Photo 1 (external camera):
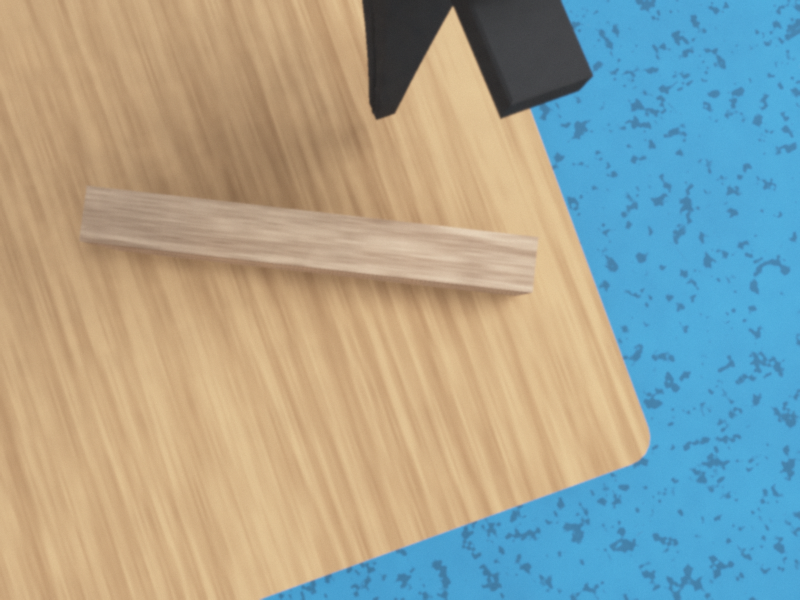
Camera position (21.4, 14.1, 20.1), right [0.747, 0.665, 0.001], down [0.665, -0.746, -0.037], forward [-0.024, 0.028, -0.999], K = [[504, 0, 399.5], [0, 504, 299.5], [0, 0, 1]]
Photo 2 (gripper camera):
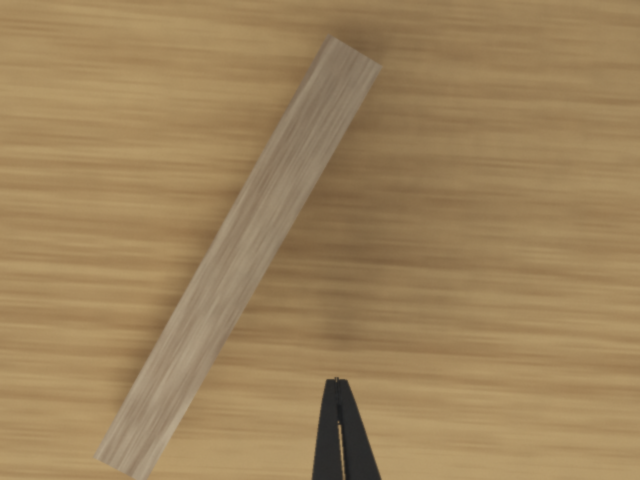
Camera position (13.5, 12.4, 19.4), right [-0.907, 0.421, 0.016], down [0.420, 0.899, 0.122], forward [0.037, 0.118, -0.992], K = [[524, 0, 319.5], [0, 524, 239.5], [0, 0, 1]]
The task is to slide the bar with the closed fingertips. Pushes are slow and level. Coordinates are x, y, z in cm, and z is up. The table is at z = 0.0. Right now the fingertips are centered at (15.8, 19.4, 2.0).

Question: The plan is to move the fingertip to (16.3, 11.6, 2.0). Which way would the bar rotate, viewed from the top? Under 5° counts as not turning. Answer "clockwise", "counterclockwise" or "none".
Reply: counterclockwise

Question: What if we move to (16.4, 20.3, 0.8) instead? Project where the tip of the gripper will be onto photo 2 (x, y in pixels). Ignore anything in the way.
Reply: (330, 402)
